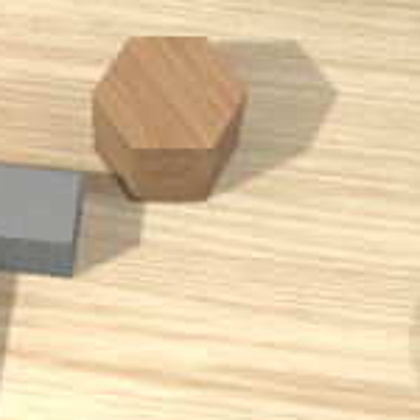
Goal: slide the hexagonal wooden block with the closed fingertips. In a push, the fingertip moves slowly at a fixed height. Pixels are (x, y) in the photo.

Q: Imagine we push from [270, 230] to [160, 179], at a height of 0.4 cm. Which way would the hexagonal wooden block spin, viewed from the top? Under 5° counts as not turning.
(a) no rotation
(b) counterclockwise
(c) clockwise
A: c
